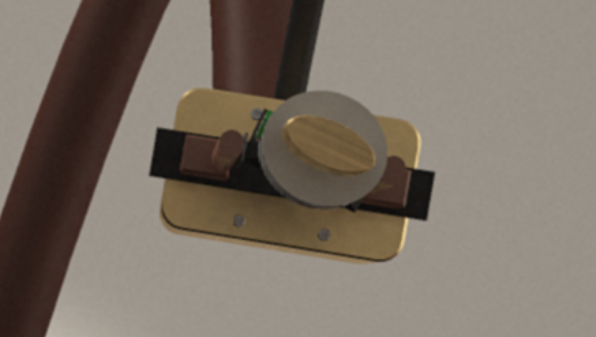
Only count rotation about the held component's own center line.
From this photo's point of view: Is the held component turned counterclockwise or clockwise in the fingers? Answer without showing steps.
Clockwise
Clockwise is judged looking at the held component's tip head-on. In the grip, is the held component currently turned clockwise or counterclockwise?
Clockwise
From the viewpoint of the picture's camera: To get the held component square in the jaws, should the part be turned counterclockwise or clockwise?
Counterclockwise
